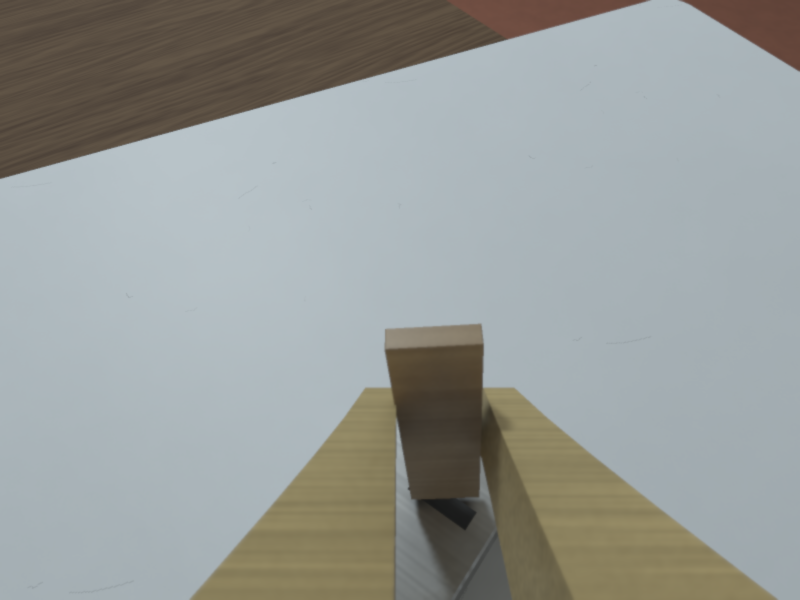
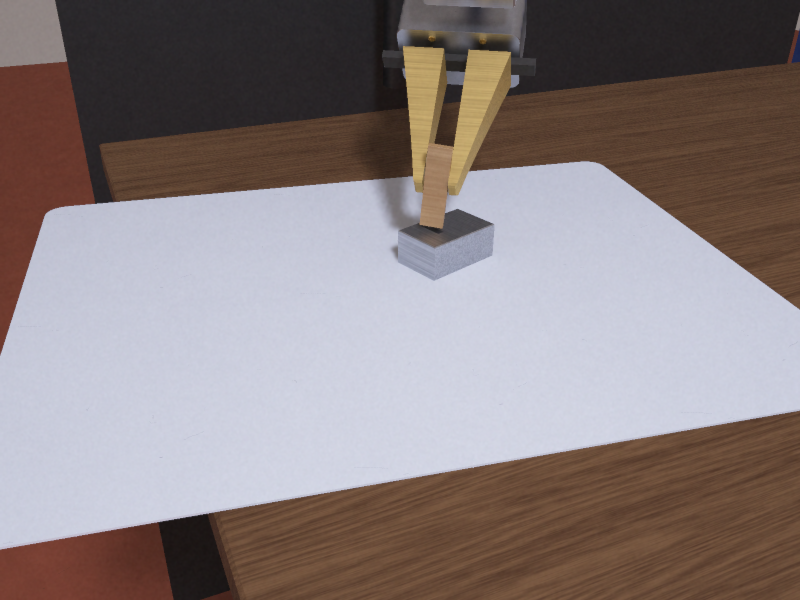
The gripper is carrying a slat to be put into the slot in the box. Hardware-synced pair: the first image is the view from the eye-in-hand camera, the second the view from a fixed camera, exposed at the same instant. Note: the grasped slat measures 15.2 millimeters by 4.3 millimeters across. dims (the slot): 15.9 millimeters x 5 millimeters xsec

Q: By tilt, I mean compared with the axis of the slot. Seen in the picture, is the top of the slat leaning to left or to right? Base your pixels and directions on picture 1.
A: left
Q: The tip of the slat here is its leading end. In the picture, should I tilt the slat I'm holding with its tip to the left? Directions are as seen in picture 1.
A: Yes
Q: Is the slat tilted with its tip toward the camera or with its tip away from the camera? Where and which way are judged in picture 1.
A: It's tilted 3° with its tip toward the camera.
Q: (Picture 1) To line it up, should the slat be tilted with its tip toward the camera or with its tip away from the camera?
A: Tilt it 3° with its tip away from the camera.
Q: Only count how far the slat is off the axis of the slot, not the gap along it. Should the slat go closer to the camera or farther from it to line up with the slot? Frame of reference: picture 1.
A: Closer
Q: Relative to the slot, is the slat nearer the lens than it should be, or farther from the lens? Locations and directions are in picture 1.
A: Farther
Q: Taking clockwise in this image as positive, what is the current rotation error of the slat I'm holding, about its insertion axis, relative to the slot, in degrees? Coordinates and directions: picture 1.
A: -36°
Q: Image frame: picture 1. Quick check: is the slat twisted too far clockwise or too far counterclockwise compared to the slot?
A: counterclockwise
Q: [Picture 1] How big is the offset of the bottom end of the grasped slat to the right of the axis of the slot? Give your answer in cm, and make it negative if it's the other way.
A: 0.03
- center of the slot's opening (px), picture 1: (441, 500)
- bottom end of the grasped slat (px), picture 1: (444, 489)
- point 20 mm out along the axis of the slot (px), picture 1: (447, 466)
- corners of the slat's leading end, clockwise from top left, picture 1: (411, 481), (477, 479), (479, 497), (411, 499)
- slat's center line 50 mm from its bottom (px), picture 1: (435, 359)
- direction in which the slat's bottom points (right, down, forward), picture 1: [0.09, 0.66, 0.75]
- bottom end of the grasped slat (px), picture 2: (431, 225)
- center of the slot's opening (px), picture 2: (432, 229)
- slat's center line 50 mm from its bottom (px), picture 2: (439, 155)
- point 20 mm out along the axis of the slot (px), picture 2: (433, 200)
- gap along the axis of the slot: 0.32 cm
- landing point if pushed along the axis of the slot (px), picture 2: (431, 229)
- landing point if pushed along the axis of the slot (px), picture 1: (443, 494)
